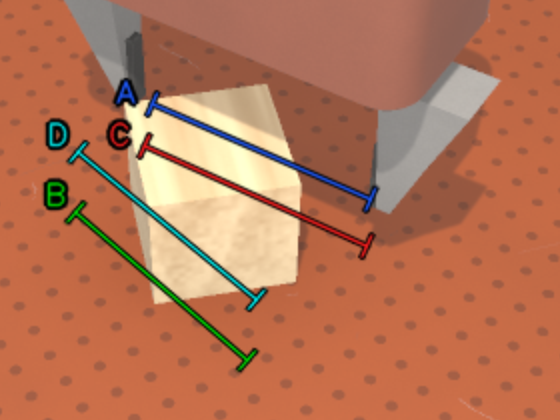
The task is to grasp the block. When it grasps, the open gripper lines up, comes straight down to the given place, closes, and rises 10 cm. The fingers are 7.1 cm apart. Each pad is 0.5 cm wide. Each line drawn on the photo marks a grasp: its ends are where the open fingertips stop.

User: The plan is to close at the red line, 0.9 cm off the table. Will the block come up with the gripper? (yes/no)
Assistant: no
